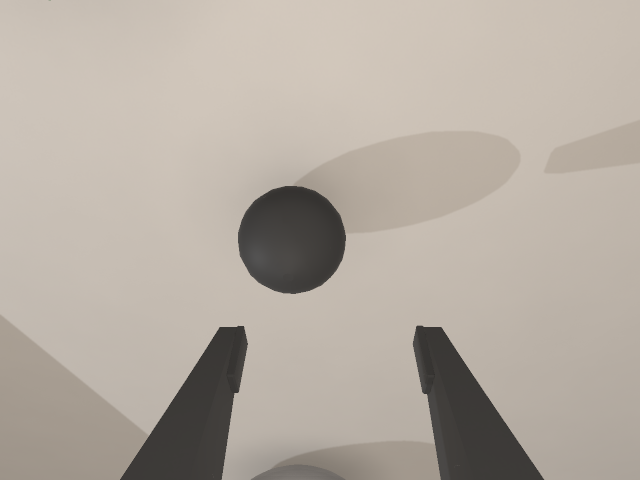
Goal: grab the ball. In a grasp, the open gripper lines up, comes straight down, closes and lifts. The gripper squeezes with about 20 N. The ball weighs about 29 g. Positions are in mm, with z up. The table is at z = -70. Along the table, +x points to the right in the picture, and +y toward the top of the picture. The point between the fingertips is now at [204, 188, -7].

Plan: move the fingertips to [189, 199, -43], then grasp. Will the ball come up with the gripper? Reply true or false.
true

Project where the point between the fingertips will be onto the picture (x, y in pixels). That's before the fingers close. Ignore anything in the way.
[294, 244]

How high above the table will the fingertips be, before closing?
27 mm

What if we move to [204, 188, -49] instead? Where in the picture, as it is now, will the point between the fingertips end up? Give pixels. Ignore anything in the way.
[329, 255]

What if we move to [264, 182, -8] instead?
[494, 344]

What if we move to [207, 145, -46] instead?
[334, 323]

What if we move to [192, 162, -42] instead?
[304, 306]

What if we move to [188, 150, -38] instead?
[296, 331]

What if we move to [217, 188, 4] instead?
[368, 360]

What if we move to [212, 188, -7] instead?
[352, 334]
